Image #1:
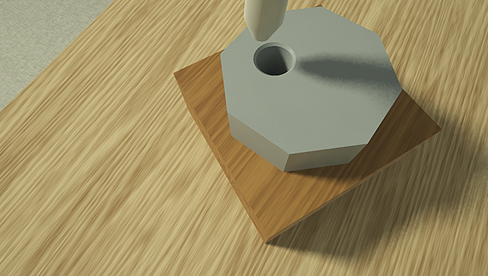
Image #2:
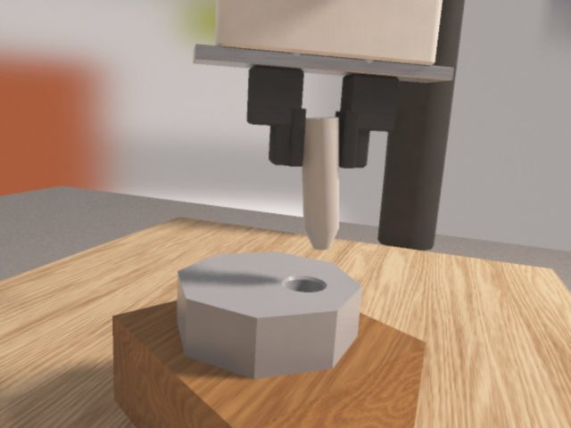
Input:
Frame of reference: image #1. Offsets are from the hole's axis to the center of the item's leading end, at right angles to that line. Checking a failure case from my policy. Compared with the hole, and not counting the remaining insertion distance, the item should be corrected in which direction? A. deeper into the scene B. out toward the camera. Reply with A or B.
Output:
A
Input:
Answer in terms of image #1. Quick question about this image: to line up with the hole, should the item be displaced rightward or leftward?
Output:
It should be displaced rightward.
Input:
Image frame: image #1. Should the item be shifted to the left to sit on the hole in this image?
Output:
No
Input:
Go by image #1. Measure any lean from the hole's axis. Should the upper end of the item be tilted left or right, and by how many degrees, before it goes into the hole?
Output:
Left, 6 degrees
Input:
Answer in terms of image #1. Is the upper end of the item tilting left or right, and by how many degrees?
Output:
Right, 6 degrees
